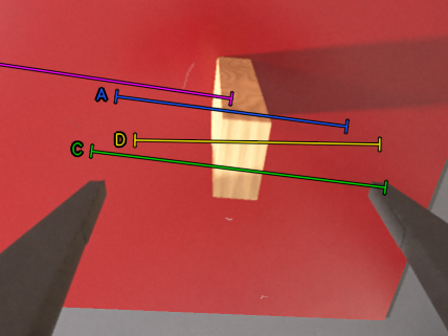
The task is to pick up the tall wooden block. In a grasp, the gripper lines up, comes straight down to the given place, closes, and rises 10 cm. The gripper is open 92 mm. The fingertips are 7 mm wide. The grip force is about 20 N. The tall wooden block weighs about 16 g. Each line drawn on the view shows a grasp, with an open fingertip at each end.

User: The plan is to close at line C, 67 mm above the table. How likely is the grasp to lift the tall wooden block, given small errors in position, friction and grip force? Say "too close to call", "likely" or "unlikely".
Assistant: unlikely
